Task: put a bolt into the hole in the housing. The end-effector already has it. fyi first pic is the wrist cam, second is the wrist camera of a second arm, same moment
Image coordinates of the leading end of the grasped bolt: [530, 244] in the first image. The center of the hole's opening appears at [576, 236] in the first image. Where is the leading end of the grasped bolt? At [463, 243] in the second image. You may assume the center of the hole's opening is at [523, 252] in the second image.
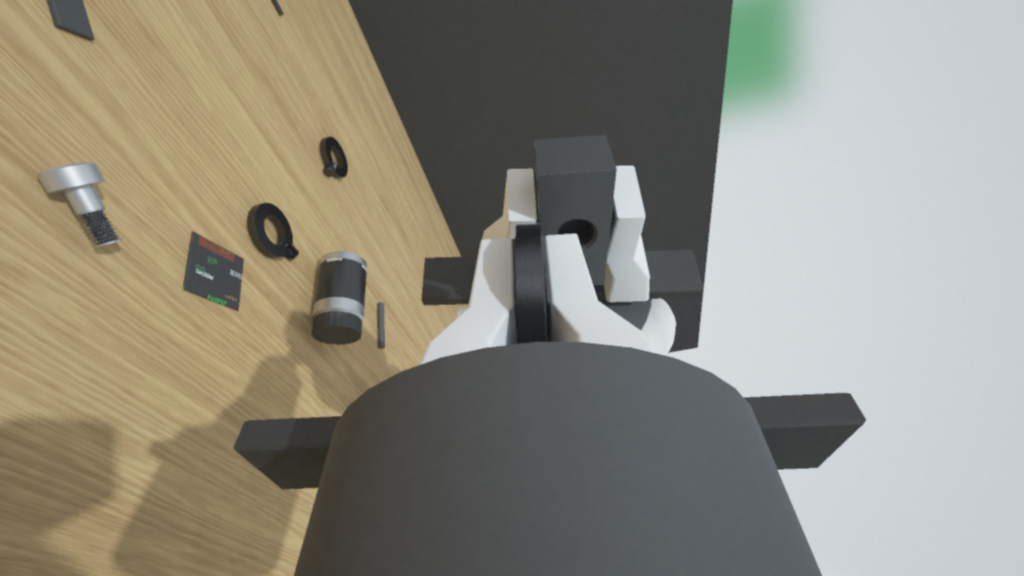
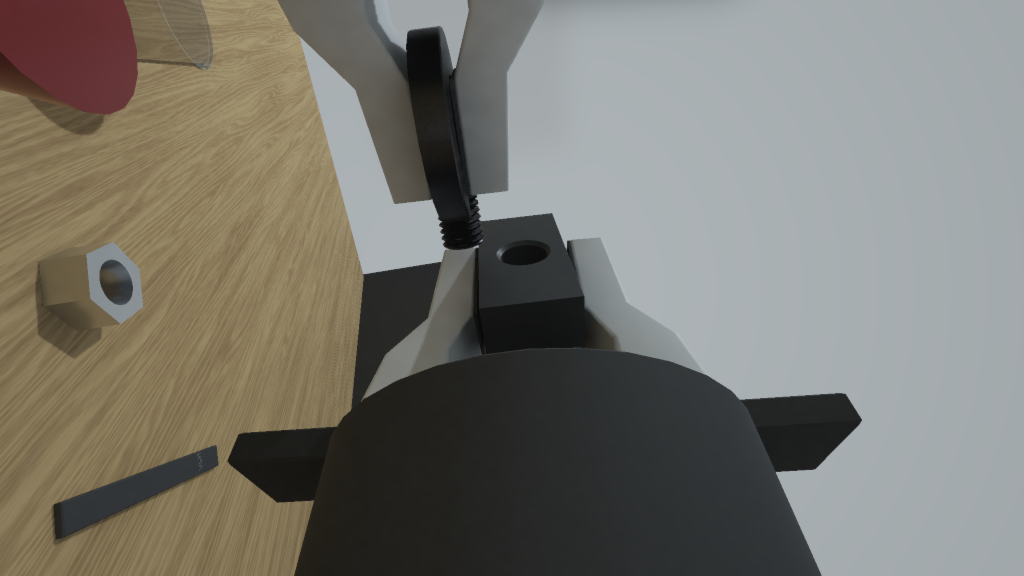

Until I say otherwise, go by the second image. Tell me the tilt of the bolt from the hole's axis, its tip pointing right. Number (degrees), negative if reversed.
1

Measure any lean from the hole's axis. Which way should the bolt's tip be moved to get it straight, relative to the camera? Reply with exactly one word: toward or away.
away

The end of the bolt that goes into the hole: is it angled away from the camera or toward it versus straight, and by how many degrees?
Toward the camera, 7°
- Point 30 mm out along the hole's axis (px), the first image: [589, 311]
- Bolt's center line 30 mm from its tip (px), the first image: [532, 313]
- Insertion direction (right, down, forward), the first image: [-0.01, -0.72, 0.69]
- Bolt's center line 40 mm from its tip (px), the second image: [431, 53]
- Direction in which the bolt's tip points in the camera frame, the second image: [0.12, 0.90, 0.41]
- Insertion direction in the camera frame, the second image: [0.09, 0.85, 0.52]
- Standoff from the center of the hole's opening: 3.7 mm
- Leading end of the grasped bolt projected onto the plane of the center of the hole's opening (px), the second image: [466, 257]
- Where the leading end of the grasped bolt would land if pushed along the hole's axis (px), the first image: [529, 236]

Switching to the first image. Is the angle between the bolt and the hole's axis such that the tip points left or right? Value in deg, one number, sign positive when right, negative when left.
0
